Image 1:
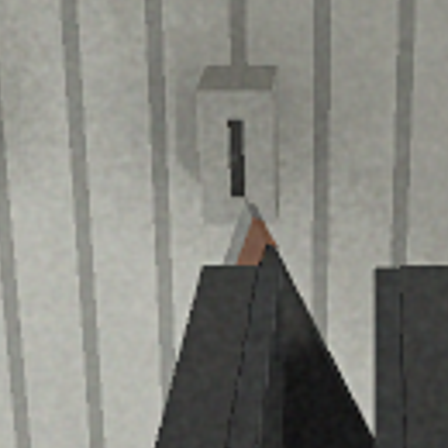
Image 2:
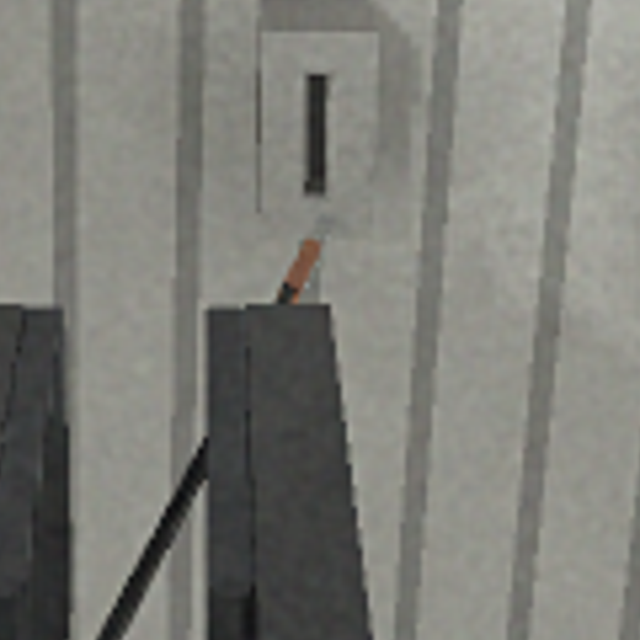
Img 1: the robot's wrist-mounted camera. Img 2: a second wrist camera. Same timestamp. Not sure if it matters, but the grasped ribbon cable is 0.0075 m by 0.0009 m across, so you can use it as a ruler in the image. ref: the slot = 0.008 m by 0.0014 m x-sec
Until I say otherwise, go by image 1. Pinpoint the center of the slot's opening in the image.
[236, 159]

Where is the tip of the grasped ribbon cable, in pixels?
[235, 243]

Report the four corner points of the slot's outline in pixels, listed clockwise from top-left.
[227, 120], [242, 120], [245, 197], [231, 197]

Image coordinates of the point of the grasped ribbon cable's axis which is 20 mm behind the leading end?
[279, 339]

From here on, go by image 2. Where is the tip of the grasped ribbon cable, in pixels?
[303, 269]

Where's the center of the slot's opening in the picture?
[317, 137]

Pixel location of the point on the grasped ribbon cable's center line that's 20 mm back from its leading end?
[218, 433]

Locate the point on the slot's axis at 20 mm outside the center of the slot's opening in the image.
[333, 255]

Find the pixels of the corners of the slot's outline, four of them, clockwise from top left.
[307, 77], [330, 77], [327, 196], [305, 196]

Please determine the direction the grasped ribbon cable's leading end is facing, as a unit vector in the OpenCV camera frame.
[0.24, -0.43, 0.87]

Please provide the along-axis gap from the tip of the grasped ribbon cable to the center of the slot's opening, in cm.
2.19

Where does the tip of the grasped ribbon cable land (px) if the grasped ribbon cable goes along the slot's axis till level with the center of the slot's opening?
[290, 139]

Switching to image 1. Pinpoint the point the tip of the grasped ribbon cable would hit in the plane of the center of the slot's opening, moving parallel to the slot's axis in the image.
[254, 158]

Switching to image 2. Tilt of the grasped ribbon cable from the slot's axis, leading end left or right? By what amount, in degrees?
14° right

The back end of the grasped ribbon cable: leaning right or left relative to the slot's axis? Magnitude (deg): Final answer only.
14° left

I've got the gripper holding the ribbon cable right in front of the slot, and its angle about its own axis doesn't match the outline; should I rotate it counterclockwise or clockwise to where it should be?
Rotate it 22° counterclockwise.

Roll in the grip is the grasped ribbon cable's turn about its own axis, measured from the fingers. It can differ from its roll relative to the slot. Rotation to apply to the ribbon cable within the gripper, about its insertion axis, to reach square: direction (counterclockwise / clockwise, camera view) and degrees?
counterclockwise, 21°

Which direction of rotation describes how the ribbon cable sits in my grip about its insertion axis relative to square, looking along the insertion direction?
Clockwise
